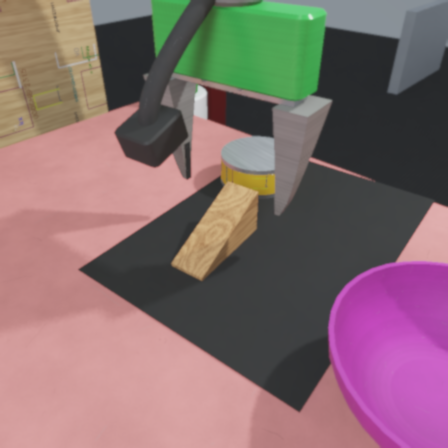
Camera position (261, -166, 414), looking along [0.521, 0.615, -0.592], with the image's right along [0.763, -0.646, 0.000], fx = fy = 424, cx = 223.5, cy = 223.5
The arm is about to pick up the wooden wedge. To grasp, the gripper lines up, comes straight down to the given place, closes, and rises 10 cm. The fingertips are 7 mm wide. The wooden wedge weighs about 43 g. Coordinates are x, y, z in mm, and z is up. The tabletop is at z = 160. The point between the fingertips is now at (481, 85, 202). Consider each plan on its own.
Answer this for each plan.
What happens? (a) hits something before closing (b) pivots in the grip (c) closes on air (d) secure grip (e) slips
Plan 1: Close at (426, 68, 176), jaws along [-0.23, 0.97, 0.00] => c
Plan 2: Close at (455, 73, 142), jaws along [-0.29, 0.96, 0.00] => a
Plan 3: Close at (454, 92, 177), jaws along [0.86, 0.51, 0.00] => e
